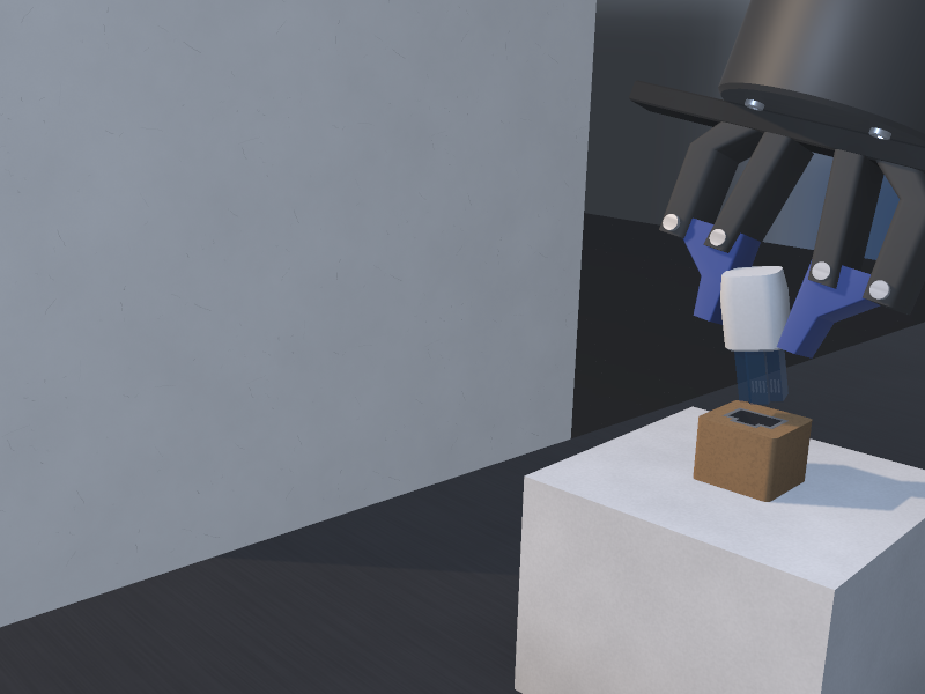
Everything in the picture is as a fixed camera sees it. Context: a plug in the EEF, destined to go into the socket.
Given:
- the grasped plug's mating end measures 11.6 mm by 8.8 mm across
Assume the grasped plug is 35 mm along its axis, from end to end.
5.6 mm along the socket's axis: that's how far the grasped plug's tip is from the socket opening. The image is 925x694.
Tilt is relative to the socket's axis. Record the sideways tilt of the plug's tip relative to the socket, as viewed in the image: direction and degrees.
Right, 11°
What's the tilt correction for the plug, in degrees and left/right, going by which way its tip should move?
11° left
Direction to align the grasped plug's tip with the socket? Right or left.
Left
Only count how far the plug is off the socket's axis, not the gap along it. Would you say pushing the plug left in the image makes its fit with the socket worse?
No
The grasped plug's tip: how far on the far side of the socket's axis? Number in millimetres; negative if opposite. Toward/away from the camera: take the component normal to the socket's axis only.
1
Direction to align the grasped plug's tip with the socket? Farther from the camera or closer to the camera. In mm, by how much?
1 mm closer
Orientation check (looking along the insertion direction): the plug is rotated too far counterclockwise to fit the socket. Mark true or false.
True
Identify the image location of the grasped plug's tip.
(763, 398)
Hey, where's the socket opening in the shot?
(755, 418)
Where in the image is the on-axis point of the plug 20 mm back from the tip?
(757, 326)
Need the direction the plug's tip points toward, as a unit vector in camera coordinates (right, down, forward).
[0.16, 0.96, 0.24]
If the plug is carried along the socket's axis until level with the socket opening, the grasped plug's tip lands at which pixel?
(761, 417)
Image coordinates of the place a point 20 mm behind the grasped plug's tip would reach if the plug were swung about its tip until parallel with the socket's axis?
(771, 326)
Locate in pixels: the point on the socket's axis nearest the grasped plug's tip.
(757, 398)
